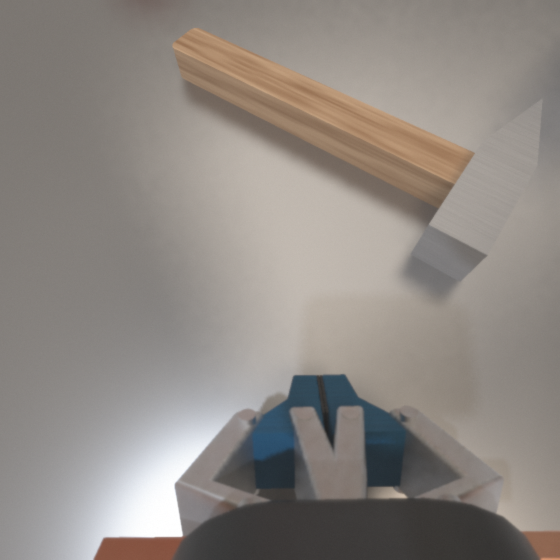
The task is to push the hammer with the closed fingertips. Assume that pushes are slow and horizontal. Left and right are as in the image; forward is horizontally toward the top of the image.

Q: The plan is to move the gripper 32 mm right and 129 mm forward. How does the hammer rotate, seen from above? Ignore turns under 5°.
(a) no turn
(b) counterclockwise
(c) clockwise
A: c

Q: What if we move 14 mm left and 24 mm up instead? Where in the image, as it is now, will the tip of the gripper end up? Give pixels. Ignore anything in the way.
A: (272, 388)

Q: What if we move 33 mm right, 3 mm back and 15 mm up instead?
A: (440, 404)
